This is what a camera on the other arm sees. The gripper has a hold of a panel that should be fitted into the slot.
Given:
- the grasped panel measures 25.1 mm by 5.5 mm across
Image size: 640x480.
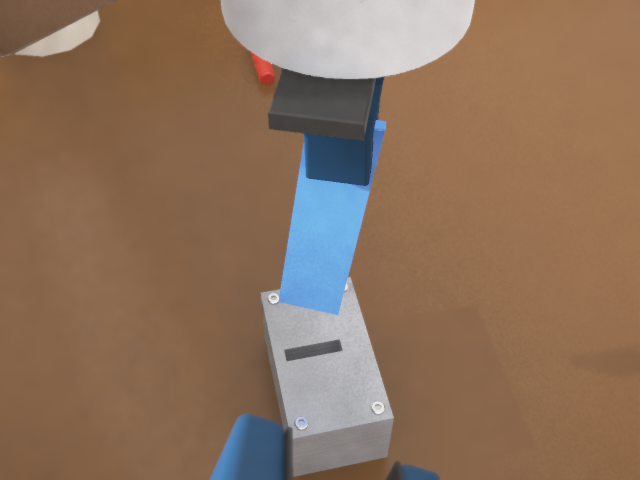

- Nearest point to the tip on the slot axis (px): (313, 303)
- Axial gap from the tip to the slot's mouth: 36.8 mm
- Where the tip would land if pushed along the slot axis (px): (309, 350)
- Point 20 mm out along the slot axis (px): (313, 325)
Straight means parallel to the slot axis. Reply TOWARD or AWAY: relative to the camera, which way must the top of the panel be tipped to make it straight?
TOWARD
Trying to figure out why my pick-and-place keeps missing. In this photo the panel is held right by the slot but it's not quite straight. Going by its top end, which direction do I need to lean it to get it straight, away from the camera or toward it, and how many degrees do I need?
Toward the camera, 4°
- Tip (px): (309, 303)
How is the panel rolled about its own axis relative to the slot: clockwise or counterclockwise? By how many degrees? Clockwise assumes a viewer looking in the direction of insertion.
22 degrees clockwise
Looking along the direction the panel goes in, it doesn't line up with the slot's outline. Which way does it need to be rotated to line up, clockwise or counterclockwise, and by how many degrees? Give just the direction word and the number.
counterclockwise 22
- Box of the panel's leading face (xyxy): [278, 292, 340, 315]
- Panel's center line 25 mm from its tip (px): (317, 263)
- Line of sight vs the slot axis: 32 degrees
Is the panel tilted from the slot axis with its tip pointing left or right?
Left
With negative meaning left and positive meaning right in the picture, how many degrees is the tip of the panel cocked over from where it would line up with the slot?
-8°
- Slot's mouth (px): (313, 350)
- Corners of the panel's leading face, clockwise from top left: (281, 292), (340, 305), (338, 315), (278, 302)
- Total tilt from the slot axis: 9 degrees
